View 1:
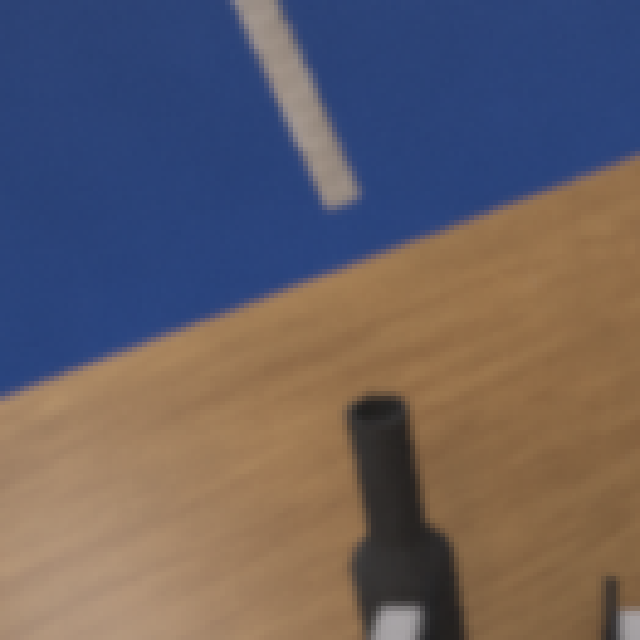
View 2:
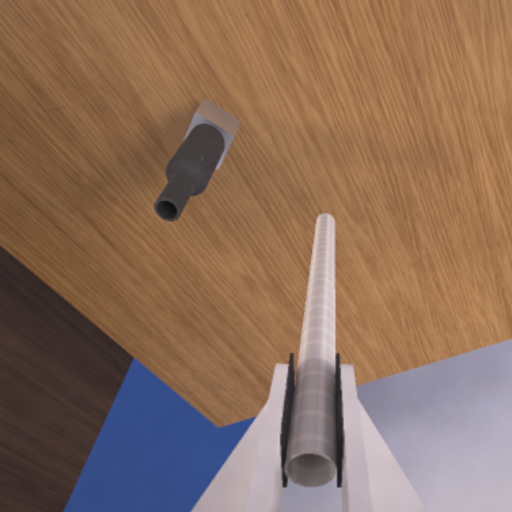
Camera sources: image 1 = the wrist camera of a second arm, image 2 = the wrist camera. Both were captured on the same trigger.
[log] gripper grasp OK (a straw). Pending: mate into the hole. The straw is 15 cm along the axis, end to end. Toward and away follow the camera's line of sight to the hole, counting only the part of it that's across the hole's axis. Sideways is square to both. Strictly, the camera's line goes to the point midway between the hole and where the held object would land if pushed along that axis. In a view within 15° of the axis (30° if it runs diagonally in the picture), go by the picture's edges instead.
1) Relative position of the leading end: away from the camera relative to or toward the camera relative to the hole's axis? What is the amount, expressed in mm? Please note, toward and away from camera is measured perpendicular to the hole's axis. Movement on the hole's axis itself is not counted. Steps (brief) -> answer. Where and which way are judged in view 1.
View 1: leading end at [341, 197], hole at [376, 408]
View 2: leading end at [325, 222], hole at [167, 210]
Let g be the gap along the axis, d the offset away from view 1's camera, and s the offset to the right in view 1
s ≈ 0.3 mm
In view 1 it looks 52.6 mm out along the axis: 0.84 g + 0.54 d = 52.6
In view 2 it looks -35.2 mm out along the axis: 0.55 g - 0.52 d + 0.65 s = -35.2
Solving: g = 11.2 mm, d = 79.9 mm
So: Away, 79.9 mm
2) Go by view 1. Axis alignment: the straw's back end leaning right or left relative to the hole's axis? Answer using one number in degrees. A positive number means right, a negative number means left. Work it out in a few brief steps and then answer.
Leading end at [341, 197]
30 mm back along its center line: [292, 84]
If it were straight, that would be at [321, 76]
The difference has a component of 29.4 px left
At about 4.36 px/mm, that's 29.4 / 4.36 = 6.7 mm
Its back end leans asin(6.7 / 30) = 13° that way, so its leading end points right
So: -13
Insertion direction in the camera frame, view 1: [0.06, 0.80, 0.60]
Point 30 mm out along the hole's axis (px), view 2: [148, 241]
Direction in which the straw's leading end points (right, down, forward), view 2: [0.01, -0.50, 0.87]
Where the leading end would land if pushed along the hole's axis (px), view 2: [325, 211]
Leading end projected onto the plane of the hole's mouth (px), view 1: [348, 239]
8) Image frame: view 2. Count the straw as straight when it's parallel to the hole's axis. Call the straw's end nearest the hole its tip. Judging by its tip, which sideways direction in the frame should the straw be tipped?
Left
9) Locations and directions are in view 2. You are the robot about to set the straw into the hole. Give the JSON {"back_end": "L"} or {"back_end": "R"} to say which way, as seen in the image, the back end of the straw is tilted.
{"back_end": "L"}
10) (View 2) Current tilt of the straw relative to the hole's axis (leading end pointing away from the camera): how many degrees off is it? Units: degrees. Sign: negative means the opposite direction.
+12
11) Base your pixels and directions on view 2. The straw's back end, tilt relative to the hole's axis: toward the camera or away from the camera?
Toward
